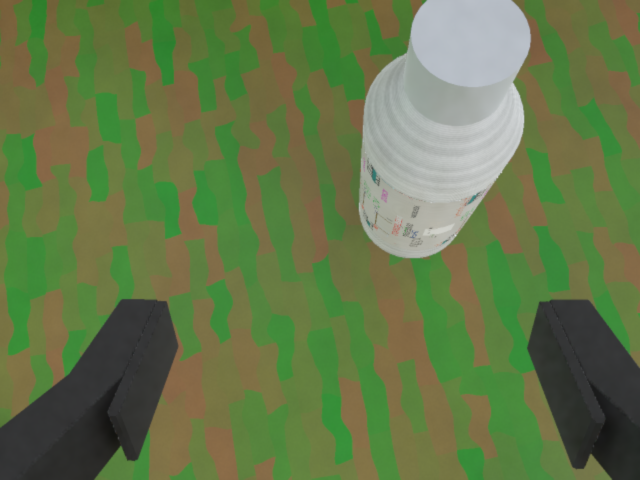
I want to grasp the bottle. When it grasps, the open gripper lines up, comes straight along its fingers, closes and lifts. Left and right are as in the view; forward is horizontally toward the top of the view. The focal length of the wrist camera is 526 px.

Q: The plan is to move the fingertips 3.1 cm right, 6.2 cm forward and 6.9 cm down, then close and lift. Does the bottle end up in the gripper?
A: Yes.
